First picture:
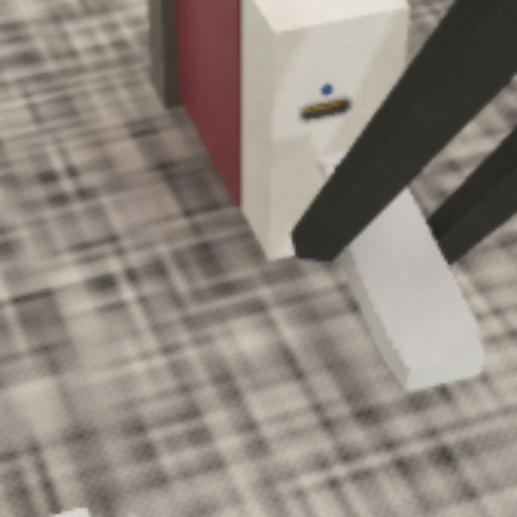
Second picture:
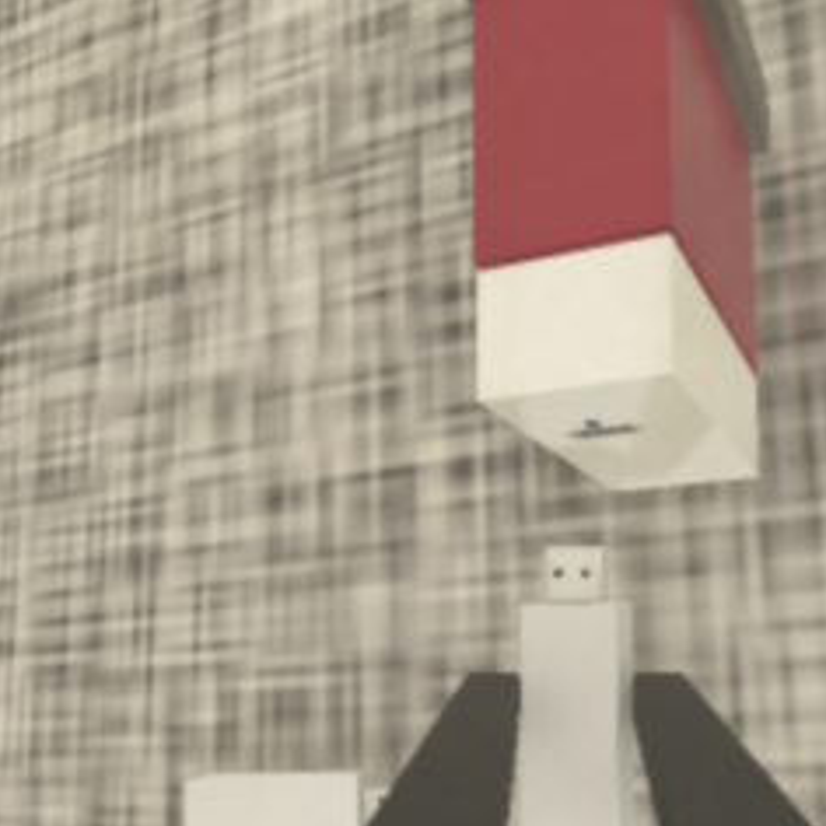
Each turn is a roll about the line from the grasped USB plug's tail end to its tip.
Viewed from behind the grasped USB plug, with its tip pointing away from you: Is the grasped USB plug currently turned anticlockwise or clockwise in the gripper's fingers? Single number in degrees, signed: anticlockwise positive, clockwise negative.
23.1
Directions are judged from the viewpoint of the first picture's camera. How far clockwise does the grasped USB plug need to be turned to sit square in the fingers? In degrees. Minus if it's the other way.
23.1
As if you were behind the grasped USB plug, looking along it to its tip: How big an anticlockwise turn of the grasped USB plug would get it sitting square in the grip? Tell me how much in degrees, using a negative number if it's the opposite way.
-23.1
